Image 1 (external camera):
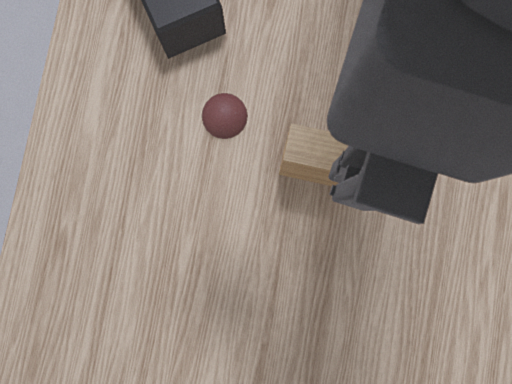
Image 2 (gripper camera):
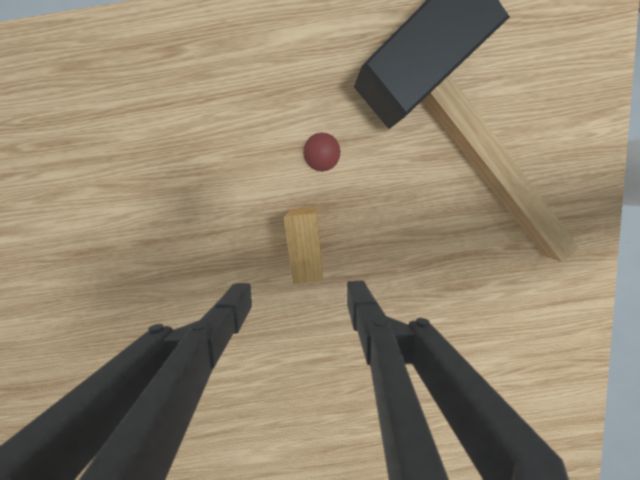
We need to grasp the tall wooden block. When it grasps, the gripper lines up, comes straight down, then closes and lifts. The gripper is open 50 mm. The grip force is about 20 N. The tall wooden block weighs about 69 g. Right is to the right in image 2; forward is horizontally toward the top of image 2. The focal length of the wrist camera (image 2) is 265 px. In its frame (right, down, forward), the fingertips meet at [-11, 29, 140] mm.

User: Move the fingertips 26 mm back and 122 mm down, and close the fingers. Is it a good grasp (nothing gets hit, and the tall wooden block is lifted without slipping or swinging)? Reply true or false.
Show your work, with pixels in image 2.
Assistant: Open fingertips: [282, 270] and [332, 269]
Their height above the table: 36 mm
Way in: clear.
The fingers overlap it by 37 mm from their tips.
Width at the pads: 26 mm
Once gripped, the pads press on it head-on.
Weight: about 69 g
Center of mass: [305, 240], 28 mm horizontally from the middle of where it's gripped
The pads can hold that.
Answer: true

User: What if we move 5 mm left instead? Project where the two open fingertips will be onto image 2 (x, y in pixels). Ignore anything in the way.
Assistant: [241, 295] and [336, 293]

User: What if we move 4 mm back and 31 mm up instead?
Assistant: [234, 335] and [354, 332]

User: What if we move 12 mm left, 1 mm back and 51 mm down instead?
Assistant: [252, 267] and [322, 265]

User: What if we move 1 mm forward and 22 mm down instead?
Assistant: [260, 278] and [342, 277]

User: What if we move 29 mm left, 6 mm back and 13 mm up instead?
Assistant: [185, 319] and [289, 316]

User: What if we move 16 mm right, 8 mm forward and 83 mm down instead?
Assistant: [294, 245] and [354, 244]

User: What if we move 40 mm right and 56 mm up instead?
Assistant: [334, 364] and [488, 360]
